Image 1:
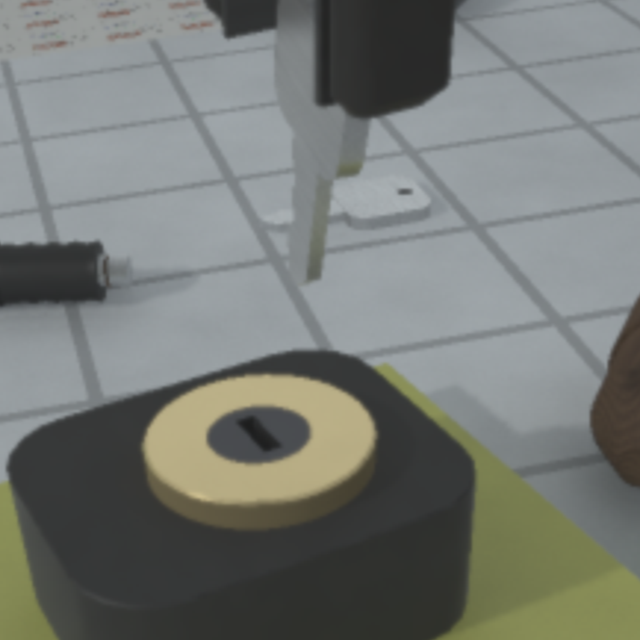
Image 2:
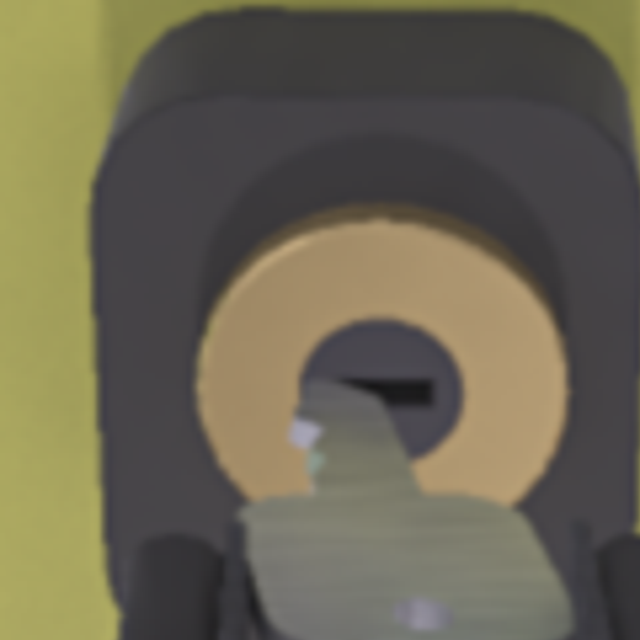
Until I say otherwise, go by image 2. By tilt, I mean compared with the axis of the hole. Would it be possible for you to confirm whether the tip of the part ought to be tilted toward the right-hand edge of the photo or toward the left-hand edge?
It ought to be tilted toward the right-hand edge.
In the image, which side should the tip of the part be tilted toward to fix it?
Right
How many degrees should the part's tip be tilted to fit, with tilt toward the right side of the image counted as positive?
14°
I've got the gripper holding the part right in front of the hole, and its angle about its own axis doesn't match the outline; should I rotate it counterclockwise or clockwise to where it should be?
Rotate it 6° counterclockwise.
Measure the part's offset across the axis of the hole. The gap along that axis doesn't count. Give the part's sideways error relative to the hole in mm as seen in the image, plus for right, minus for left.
-5 mm
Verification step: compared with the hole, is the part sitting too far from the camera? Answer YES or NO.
NO
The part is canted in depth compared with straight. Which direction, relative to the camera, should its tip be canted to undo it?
Toward the camera
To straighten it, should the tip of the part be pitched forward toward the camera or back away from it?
The tip should be pitched forward toward the camera.
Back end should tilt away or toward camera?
away
